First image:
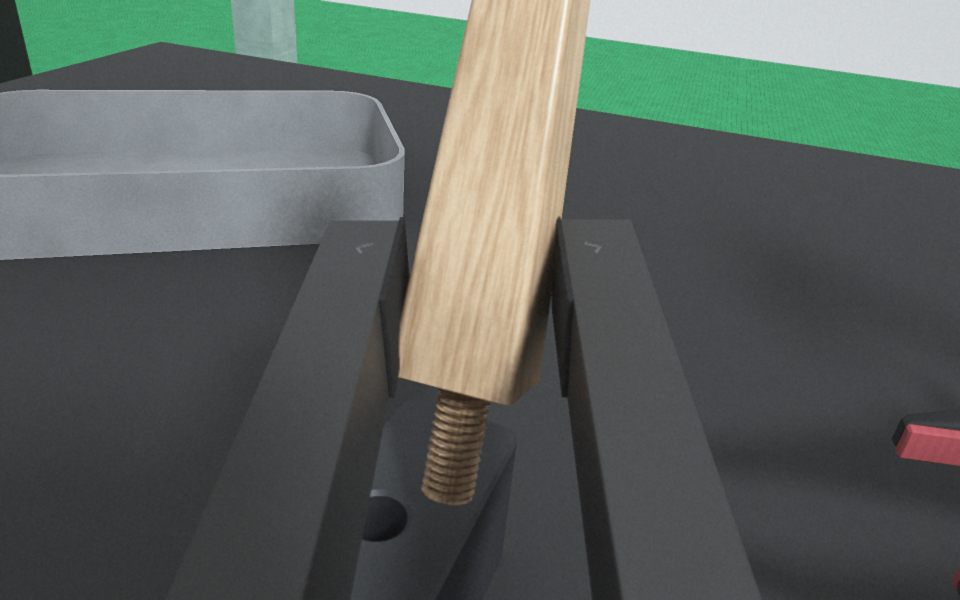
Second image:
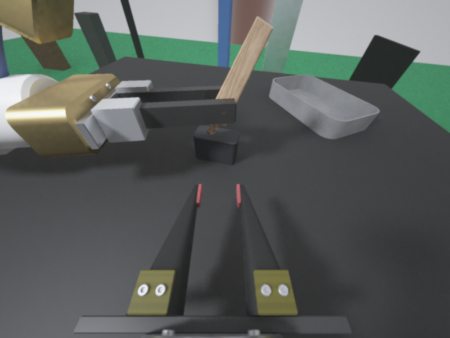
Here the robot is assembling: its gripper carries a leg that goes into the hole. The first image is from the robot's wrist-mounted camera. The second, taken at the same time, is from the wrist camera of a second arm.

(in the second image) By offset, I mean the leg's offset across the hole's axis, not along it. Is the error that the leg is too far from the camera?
No

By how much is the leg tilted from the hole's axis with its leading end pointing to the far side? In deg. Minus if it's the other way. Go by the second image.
4

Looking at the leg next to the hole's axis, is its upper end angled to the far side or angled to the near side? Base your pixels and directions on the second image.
near side

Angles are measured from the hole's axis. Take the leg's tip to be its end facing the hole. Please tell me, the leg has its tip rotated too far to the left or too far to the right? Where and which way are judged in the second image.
Too far to the left.

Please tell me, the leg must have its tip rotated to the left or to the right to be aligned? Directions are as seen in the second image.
To the right.

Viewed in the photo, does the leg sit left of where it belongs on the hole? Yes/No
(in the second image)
Yes

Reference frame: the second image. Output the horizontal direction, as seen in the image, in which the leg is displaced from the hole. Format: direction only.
left

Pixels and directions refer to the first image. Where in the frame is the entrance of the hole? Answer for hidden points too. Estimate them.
(378, 514)

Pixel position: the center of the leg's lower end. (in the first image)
(447, 494)

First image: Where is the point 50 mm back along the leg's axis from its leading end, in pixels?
(494, 228)

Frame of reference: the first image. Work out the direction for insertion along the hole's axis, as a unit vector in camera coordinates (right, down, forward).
[-0.07, 0.86, 0.51]

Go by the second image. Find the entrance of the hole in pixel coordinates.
(211, 131)

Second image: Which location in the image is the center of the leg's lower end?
(211, 131)

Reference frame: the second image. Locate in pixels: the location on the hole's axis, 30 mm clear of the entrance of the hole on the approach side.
(211, 109)

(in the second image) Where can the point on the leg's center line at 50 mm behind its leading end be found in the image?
(229, 95)

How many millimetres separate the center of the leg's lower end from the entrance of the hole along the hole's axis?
8.4 mm

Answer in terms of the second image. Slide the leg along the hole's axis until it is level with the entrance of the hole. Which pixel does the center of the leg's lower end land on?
(211, 137)

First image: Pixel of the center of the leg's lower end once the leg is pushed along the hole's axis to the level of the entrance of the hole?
(444, 525)
